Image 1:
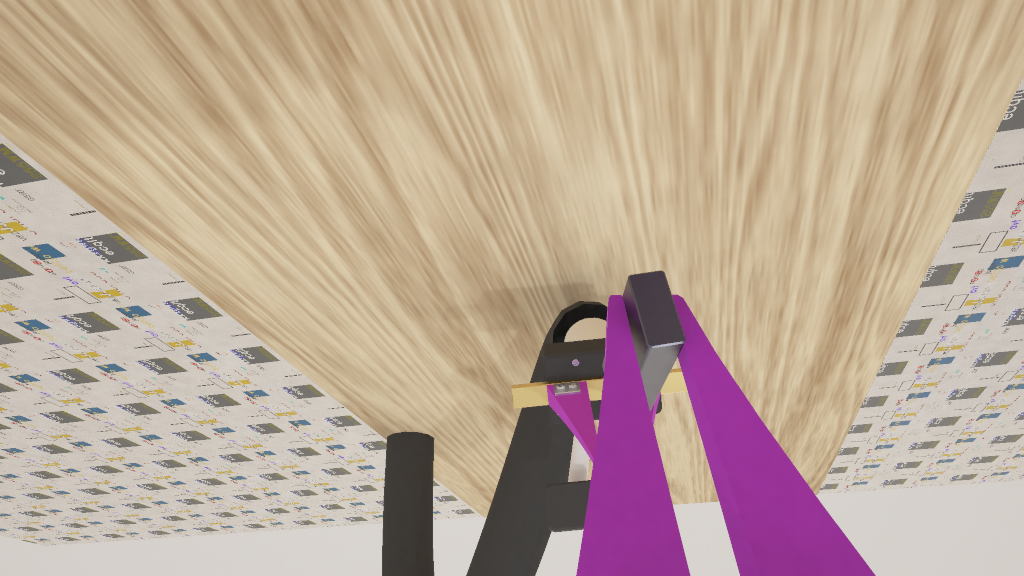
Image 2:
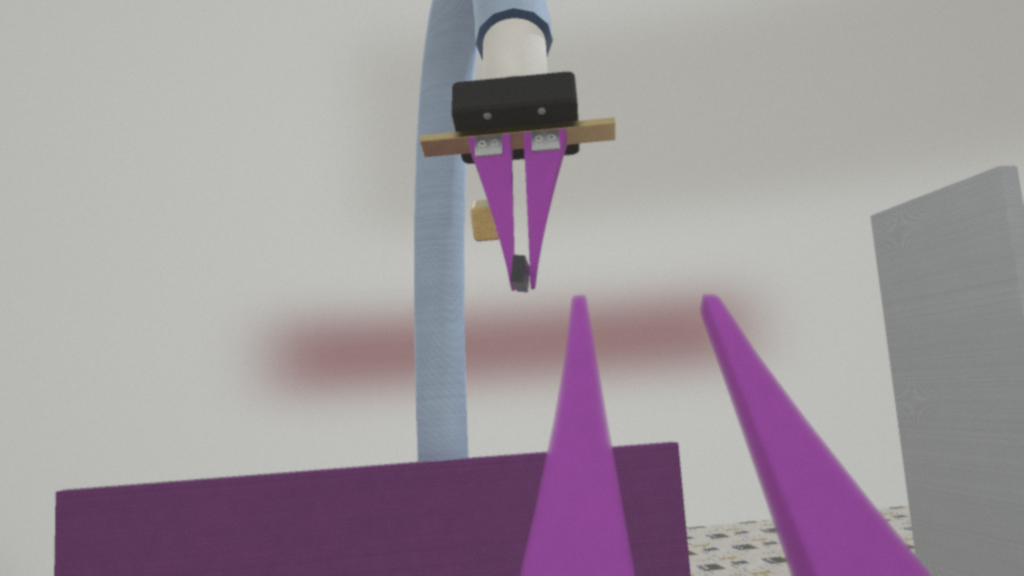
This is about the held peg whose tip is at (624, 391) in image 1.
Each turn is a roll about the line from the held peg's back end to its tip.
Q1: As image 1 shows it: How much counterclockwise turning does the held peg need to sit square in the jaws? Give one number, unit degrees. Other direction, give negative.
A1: -9
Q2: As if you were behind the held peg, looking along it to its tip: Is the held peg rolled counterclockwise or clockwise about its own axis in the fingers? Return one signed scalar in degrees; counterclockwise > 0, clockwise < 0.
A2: 9
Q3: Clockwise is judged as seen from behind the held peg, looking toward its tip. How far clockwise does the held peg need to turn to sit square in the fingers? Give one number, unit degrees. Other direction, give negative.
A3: 9
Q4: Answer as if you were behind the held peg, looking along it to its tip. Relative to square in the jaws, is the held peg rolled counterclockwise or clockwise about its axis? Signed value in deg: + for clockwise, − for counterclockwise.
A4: -9
